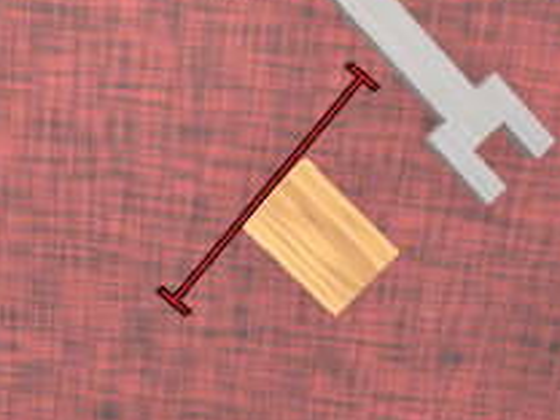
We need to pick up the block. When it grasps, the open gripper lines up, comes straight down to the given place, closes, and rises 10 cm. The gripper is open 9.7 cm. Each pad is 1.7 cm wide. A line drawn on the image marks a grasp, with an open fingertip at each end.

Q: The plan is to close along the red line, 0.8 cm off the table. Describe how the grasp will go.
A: It's held firmly, and lifts cleanly.
